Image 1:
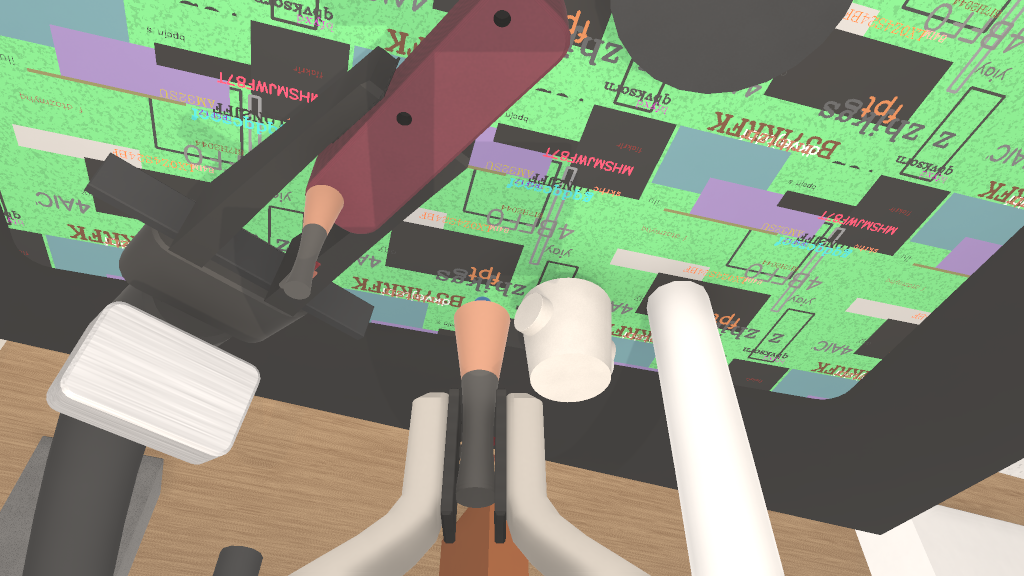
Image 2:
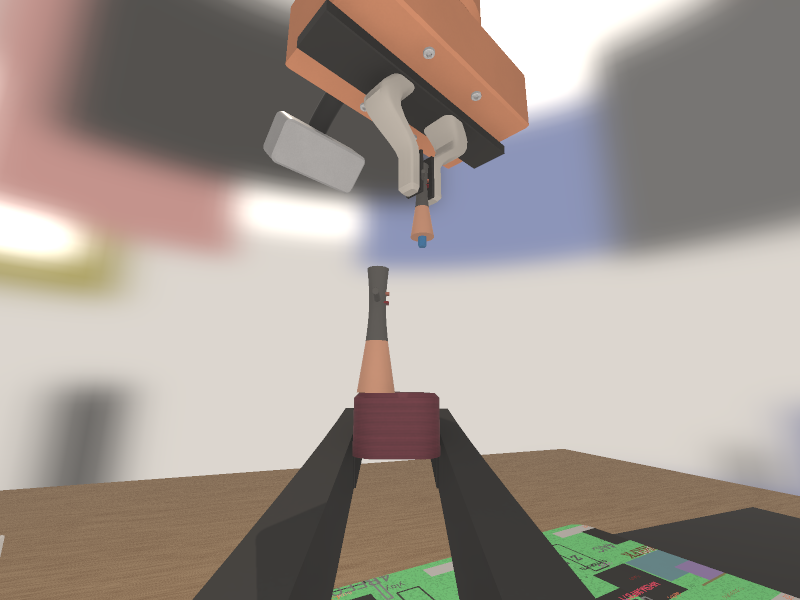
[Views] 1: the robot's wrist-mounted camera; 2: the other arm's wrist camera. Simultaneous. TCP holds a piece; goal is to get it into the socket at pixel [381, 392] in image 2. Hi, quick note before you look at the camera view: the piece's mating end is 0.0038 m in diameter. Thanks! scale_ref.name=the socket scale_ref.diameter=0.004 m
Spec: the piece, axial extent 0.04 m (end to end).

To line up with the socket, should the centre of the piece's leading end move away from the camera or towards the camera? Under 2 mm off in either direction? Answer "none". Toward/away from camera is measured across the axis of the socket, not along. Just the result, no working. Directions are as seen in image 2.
Towards
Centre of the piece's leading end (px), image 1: (482, 302)
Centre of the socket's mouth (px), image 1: (404, 118)
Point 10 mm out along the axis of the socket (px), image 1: (399, 140)
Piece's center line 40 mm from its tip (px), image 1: (475, 497)
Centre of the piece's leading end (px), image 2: (422, 246)
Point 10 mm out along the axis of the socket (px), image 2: (381, 364)
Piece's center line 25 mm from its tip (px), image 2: (421, 195)
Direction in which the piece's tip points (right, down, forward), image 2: [0.00, 0.97, -0.23]
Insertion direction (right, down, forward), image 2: [0.00, 0.97, -0.23]
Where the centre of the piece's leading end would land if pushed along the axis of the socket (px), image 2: (423, 392)
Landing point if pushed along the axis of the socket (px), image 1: (488, 125)
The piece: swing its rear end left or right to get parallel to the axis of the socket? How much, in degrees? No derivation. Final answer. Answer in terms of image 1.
0 degrees
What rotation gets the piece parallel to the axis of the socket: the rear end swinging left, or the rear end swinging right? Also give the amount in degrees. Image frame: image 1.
0 degrees
